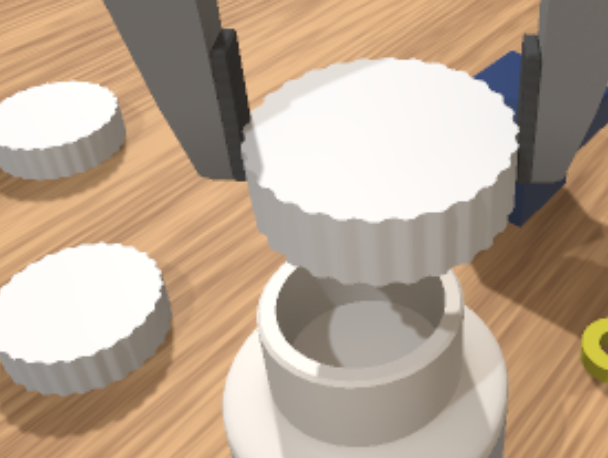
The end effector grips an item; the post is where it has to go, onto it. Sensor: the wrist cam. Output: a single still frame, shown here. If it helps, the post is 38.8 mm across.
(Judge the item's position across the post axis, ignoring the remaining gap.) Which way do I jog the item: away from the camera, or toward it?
toward
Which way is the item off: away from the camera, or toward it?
away
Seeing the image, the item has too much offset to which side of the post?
The right
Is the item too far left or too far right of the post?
right
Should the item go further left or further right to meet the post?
left
